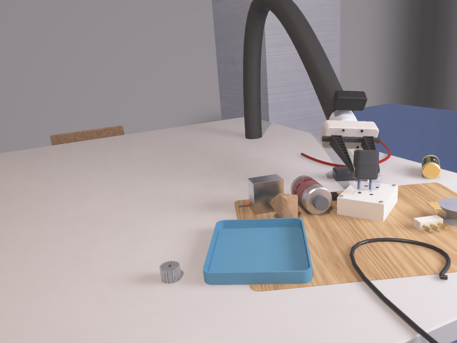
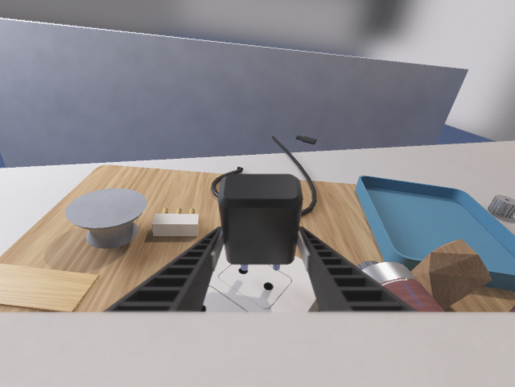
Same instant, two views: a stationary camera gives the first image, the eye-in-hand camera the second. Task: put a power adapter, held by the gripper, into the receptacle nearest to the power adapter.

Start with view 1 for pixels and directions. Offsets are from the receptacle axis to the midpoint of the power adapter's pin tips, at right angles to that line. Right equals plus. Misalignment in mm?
-1.7 mm
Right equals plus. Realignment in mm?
1.7 mm
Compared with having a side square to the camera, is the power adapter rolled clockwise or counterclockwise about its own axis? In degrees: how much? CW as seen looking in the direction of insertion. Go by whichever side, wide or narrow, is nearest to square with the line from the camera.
Can't tell exactly from this view: probably between 4.0° counterclockwise and 35.0° counterclockwise. A closer look or another angle would help.
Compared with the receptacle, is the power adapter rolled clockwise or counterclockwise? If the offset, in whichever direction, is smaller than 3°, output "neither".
counterclockwise
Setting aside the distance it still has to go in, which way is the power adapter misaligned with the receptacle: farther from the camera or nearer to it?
Nearer
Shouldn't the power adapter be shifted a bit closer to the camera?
No
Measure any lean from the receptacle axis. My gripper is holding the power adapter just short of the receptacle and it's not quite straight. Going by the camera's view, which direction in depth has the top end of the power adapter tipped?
Away from the camera
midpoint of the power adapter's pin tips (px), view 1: [364, 189]
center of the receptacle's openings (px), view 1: [365, 193]
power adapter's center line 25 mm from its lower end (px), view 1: [365, 174]
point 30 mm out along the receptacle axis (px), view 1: [365, 176]
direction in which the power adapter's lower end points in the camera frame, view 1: [-0.03, 1.00, 0.07]
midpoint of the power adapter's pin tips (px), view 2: [260, 268]
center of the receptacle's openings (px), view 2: [255, 278]
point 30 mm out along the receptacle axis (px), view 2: [261, 239]
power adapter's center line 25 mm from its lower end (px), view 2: [260, 242]
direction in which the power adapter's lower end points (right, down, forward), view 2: [0.00, 0.73, 0.68]
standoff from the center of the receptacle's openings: 7.9 mm
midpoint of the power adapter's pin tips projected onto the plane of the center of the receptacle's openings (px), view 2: [258, 277]
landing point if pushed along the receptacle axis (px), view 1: [364, 193]
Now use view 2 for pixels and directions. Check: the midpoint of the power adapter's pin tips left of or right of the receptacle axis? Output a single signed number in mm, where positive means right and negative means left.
2.0
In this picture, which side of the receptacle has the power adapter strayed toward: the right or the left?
It has strayed toward the right.
